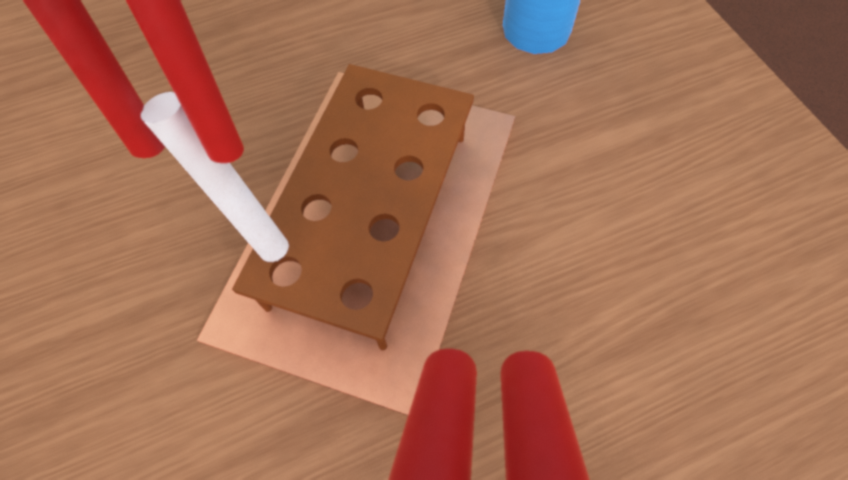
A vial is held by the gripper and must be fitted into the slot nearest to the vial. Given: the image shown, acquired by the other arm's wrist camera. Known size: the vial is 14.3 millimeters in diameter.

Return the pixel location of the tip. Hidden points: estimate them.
(274, 249)
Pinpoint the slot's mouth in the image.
(285, 271)
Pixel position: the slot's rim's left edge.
(269, 271)
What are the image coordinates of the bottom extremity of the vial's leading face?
(272, 261)
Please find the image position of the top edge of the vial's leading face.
(277, 238)
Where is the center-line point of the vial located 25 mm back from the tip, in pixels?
(251, 220)
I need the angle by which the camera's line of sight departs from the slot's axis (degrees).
27
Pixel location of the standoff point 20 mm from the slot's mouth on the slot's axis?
(275, 256)
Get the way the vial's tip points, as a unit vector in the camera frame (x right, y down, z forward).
[0.17, 0.53, 0.83]
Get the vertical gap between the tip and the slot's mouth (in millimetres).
31
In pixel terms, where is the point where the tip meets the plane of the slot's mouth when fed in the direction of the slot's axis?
(290, 273)
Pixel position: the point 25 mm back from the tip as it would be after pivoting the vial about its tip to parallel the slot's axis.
(259, 225)
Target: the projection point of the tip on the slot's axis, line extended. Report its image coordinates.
(268, 247)
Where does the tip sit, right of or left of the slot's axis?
Right
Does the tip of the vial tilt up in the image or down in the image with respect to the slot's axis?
Down
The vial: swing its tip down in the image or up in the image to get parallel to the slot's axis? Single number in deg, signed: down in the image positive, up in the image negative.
-7
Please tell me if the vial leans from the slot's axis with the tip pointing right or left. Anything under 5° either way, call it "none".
Right
